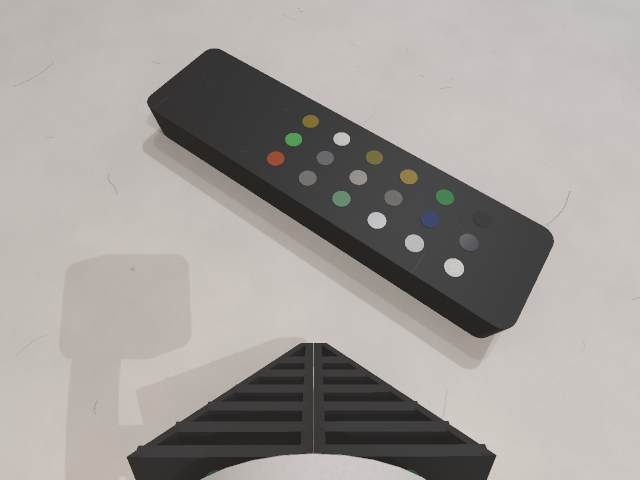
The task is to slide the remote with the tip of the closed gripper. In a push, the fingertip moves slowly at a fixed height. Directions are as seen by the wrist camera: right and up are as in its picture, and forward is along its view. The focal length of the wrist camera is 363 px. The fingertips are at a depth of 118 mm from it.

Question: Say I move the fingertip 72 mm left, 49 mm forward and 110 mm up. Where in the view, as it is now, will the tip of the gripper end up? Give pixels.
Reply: [160, 86]

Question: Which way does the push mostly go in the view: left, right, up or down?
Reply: up

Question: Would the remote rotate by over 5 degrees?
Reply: Yes.

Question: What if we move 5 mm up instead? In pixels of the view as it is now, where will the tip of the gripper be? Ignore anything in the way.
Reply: [313, 343]

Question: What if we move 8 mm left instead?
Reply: [288, 359]

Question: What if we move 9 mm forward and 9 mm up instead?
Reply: [314, 325]
